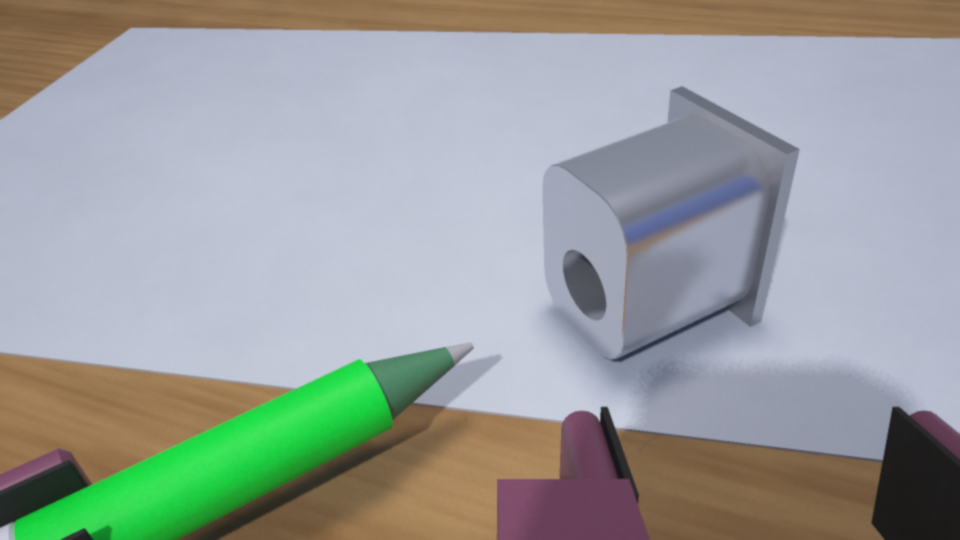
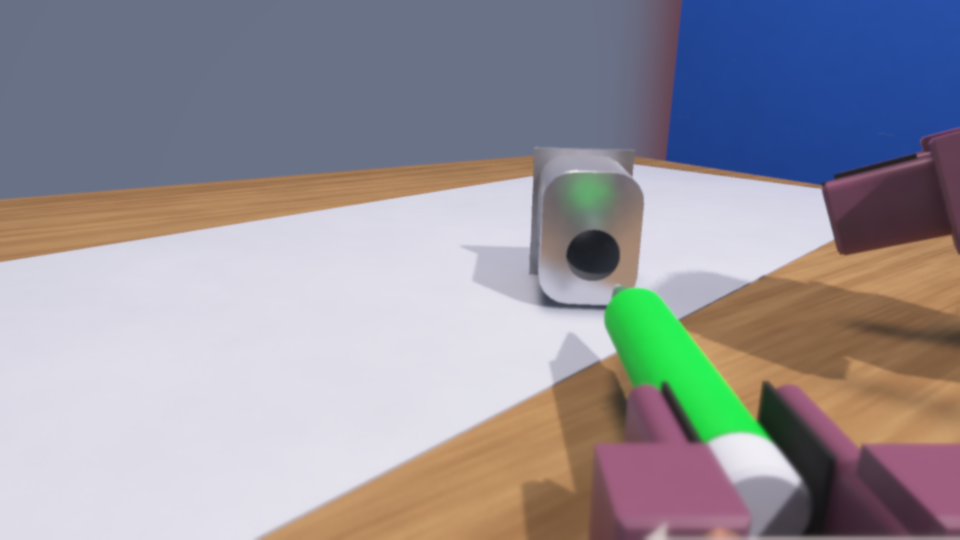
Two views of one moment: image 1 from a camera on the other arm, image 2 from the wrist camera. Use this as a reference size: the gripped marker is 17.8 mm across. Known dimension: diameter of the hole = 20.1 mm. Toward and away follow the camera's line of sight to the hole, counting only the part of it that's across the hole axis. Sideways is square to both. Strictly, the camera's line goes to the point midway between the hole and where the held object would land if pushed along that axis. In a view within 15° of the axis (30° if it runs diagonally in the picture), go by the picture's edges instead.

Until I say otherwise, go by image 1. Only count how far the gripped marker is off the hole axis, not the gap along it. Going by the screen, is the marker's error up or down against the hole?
The error is down on the screen.
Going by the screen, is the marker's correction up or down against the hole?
The correction is up on the screen.
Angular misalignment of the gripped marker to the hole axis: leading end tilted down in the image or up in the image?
up
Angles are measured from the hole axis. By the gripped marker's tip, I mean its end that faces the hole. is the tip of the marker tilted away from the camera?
yes
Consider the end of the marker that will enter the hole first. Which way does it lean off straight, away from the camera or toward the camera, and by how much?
Away from the camera, 2°
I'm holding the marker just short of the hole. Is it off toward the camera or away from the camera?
It's off toward the camera.
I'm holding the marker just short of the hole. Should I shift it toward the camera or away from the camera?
I should shift it away from the camera.
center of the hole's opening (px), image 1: [583, 285]
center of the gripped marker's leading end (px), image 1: [471, 345]
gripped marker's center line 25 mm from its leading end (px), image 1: [381, 390]
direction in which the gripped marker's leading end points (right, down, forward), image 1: [0.85, -0.39, 0.37]
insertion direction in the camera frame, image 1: [0.88, -0.35, 0.33]
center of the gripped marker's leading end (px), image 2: [616, 286]
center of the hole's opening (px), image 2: [593, 255]
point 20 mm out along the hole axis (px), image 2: [599, 271]
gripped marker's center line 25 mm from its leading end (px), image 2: [634, 315]
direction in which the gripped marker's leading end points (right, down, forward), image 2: [0.00, -0.30, 0.95]
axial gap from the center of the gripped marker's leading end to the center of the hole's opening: 0.0356 m
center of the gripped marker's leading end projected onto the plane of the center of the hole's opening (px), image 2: [603, 256]
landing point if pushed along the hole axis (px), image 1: [592, 293]
